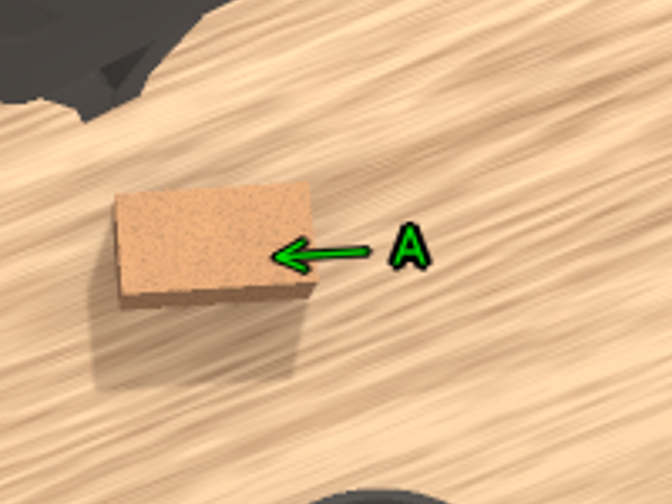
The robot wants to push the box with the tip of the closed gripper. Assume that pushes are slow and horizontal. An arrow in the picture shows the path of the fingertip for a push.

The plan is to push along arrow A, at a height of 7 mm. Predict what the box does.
It slides along with almost no turn.
